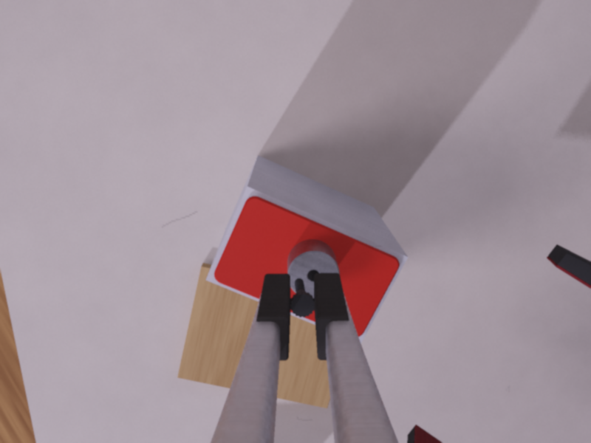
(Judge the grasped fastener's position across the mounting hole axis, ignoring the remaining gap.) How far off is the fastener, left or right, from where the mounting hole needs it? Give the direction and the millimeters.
5 mm left

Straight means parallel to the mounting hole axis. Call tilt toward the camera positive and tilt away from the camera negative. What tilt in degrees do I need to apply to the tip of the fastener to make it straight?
+2.7°

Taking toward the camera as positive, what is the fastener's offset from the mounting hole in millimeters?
1 mm

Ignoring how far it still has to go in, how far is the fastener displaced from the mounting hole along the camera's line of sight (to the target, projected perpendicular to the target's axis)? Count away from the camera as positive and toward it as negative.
-1 mm

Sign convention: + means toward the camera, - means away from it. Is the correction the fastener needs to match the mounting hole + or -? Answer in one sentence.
The correction is -.

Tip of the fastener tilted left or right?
Left

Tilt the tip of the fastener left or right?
Right
